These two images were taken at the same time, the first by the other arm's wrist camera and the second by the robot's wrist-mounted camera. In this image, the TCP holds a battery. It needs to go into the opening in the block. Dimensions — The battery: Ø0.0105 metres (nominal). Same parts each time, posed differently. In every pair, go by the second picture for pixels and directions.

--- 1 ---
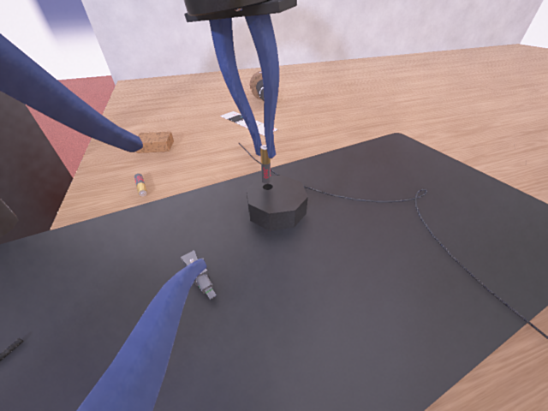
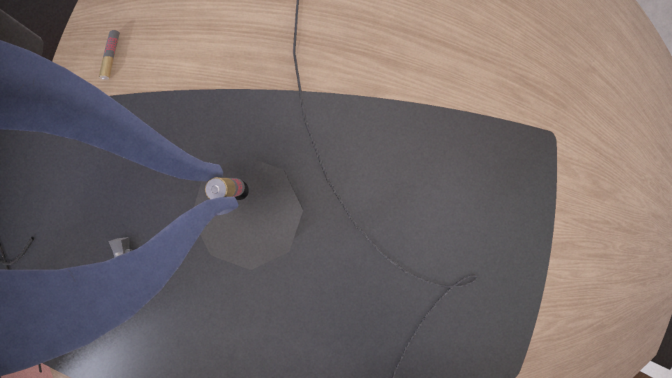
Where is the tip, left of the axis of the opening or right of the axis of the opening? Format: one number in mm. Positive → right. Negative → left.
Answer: -0.5
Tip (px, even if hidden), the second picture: (236, 187)
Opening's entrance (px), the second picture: (239, 190)
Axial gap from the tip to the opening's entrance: 6.7 mm

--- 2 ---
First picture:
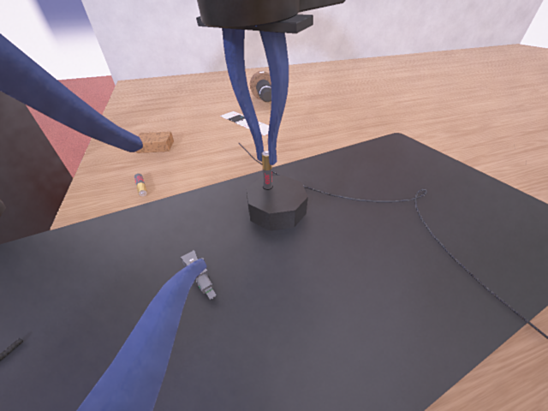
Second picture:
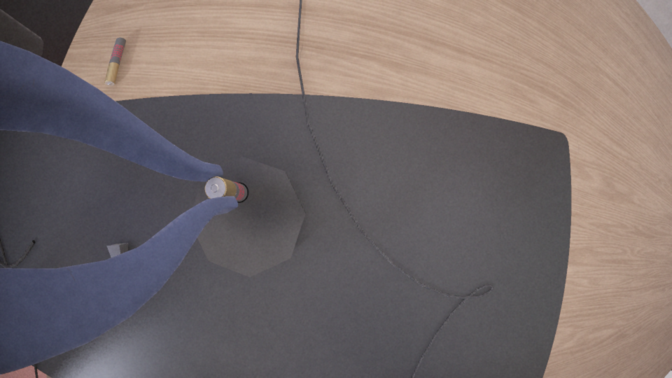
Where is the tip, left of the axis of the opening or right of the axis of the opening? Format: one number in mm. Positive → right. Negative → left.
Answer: 0.0
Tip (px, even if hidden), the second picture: (238, 192)
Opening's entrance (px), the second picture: (238, 192)
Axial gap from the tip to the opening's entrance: 0.2 mm
